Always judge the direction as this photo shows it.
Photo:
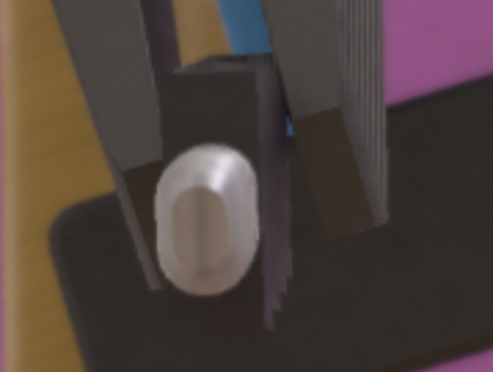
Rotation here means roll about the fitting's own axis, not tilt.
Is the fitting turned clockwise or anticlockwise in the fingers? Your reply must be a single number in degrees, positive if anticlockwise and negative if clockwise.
-15

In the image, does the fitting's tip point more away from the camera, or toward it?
toward
